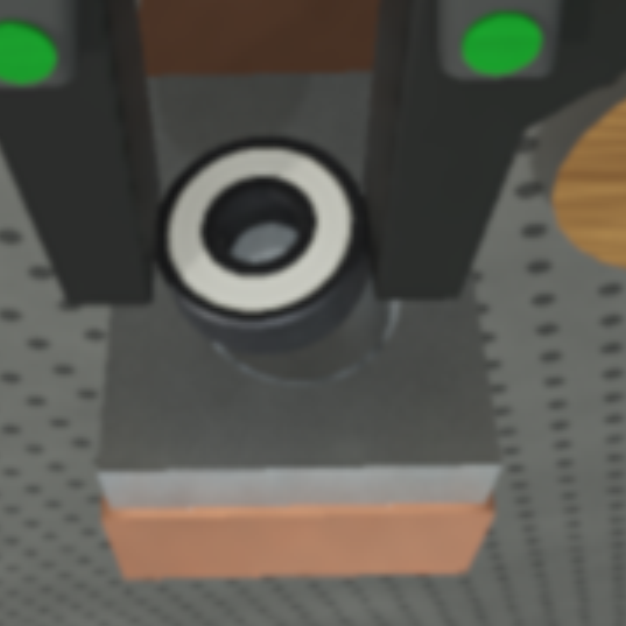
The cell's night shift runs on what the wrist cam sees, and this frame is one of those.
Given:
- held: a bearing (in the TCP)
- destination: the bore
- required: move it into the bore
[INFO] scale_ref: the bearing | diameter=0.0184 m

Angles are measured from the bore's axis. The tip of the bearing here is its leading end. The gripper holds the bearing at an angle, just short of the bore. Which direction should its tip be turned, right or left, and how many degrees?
Left, 8 degrees
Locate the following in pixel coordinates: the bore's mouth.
(298, 291)
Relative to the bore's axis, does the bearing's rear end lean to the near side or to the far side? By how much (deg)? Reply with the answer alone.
6° to the near side
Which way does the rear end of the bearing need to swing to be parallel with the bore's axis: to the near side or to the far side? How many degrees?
6° to the far side
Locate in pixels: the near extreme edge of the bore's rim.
(297, 378)
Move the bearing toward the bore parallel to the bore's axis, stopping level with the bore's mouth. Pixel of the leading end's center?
(269, 329)
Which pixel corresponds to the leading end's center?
(268, 258)
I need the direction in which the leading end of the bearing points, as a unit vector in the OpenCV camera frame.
[0.15, 0.50, 0.85]
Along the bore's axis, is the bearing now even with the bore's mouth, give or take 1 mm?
No
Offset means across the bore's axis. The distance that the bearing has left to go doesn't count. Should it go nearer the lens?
No
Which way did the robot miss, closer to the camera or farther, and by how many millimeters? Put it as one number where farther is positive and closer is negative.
-4.4 mm
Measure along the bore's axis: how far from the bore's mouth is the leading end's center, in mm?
13.3 mm
